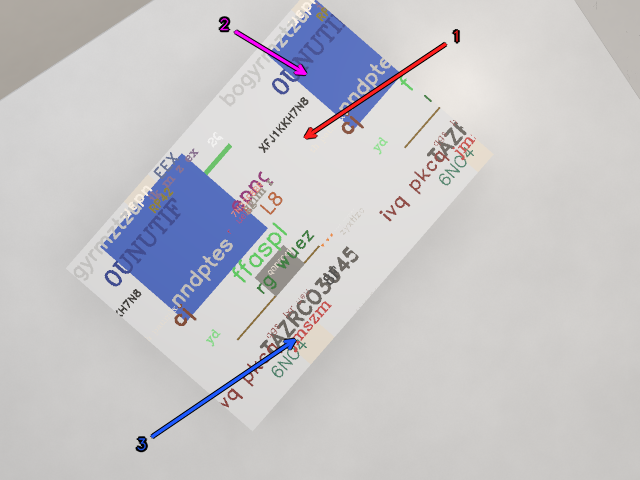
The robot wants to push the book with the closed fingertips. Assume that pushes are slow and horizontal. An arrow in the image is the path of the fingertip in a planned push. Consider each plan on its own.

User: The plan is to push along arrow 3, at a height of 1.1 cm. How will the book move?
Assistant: It slides, and turns counterclockwise by about 20° (seen from above).

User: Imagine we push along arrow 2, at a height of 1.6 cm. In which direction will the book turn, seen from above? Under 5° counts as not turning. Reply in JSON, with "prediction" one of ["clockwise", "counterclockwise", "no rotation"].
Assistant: {"prediction": "clockwise"}
